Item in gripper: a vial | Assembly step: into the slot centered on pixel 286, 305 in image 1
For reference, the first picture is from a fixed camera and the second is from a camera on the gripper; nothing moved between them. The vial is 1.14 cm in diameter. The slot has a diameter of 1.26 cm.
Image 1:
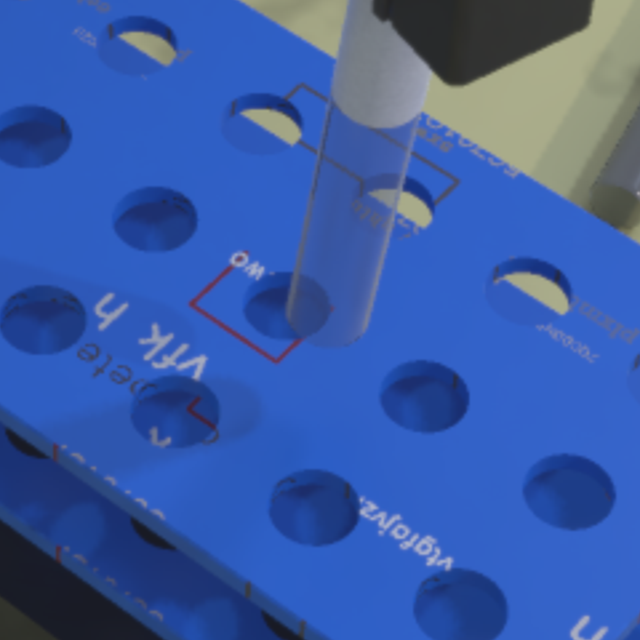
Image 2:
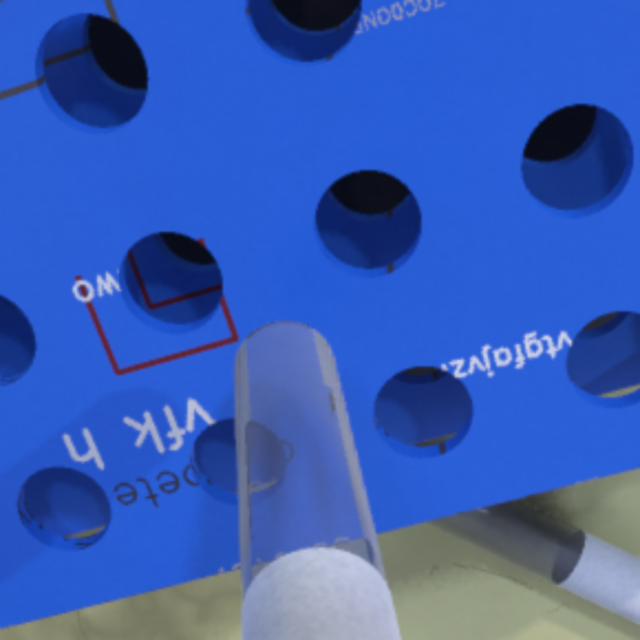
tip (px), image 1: [327, 316]
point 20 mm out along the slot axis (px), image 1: [292, 215]
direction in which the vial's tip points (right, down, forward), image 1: [-0.07, 0.54, 0.84]
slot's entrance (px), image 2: [170, 283]
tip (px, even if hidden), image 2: [284, 367]
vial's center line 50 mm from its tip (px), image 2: [316, 604]
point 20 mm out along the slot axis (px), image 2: [143, 341]
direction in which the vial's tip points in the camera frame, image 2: [-0.08, -0.50, 0.86]
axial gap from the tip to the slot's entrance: 16.3 mm
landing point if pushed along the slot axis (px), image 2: [293, 318]
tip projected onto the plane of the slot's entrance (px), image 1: [320, 388]
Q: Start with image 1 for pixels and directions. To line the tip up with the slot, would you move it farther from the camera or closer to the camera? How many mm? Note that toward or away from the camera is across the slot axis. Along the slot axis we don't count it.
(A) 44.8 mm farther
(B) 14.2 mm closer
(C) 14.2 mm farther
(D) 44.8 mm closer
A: C
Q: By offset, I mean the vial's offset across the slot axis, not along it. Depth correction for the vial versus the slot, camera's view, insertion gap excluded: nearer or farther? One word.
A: farther
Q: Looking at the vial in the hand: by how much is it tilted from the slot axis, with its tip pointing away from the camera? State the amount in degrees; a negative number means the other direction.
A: 5
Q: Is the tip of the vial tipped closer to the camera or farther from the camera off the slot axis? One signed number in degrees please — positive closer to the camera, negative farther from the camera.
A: -5
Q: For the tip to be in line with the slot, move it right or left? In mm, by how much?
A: left, 5.7 mm
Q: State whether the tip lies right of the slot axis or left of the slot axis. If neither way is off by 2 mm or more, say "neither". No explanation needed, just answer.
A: right
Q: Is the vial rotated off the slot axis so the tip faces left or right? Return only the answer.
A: left
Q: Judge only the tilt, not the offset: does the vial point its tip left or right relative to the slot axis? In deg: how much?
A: left, 4°
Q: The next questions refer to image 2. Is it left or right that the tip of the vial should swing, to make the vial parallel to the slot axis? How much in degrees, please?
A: right, 6°
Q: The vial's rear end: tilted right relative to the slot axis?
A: yes
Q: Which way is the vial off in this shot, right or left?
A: It's off to the right.
